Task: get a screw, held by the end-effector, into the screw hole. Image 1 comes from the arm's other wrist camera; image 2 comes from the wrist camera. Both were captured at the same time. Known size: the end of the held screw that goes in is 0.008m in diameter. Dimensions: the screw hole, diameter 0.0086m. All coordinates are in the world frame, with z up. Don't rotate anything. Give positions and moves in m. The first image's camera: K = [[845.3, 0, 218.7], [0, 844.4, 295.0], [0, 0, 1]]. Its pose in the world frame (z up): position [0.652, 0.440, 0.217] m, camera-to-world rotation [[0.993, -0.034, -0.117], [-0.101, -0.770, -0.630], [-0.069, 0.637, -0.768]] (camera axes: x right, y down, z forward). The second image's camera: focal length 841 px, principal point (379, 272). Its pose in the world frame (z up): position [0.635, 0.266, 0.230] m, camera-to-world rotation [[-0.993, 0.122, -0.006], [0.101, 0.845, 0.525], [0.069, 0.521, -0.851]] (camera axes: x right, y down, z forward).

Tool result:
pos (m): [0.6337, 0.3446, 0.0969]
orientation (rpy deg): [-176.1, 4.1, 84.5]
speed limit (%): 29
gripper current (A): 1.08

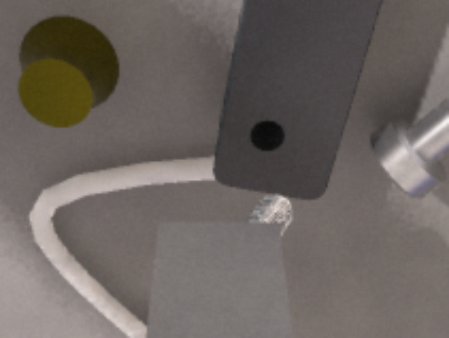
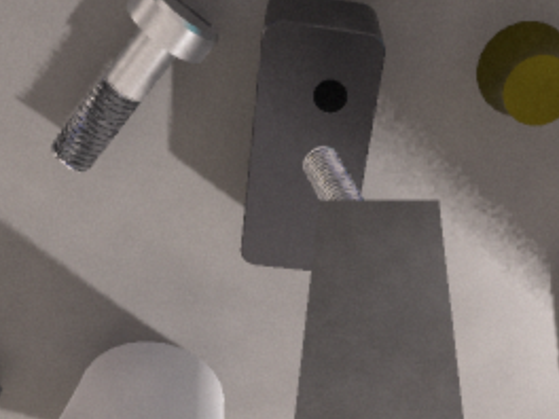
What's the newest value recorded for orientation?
[-176.1, 4.1, 84.5]

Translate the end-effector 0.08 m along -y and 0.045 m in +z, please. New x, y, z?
[0.6337, 0.2646, 0.1419]
